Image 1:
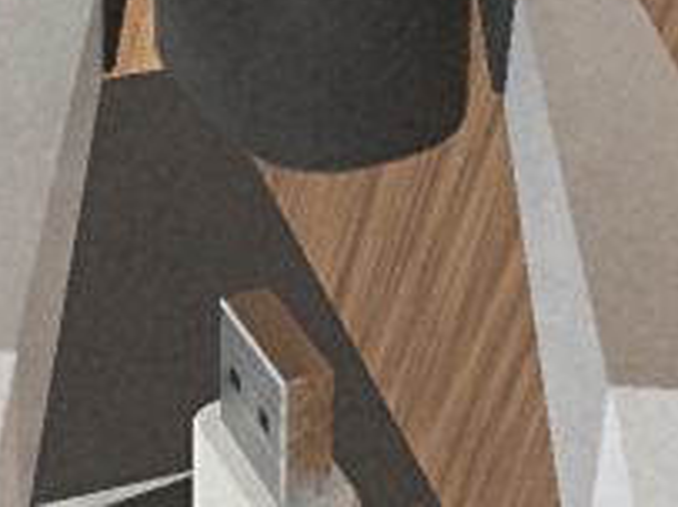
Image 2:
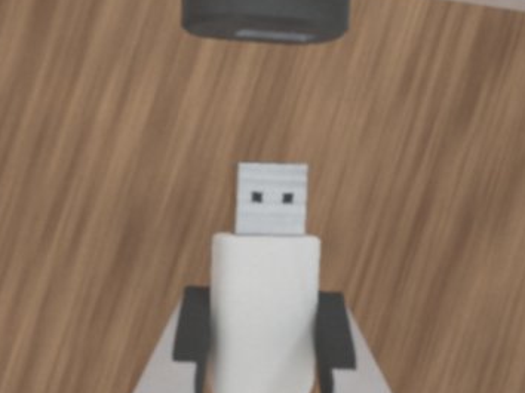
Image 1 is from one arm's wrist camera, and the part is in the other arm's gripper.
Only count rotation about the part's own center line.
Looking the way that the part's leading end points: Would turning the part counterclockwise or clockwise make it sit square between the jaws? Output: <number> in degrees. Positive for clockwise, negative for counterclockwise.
-17

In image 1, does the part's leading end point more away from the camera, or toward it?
Toward
